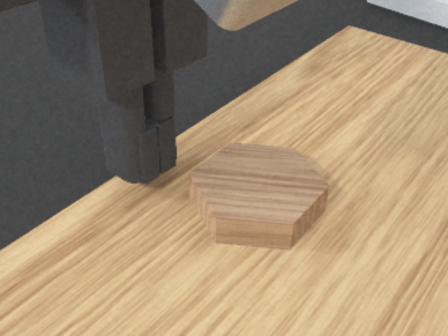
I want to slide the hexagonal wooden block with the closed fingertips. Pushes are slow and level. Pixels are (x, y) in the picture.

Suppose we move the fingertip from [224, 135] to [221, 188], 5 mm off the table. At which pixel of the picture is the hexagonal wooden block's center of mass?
[257, 192]

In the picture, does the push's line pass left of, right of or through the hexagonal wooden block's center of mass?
Left of it

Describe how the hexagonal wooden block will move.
It slides, and turns counterclockwise by about 35° (seen from above).
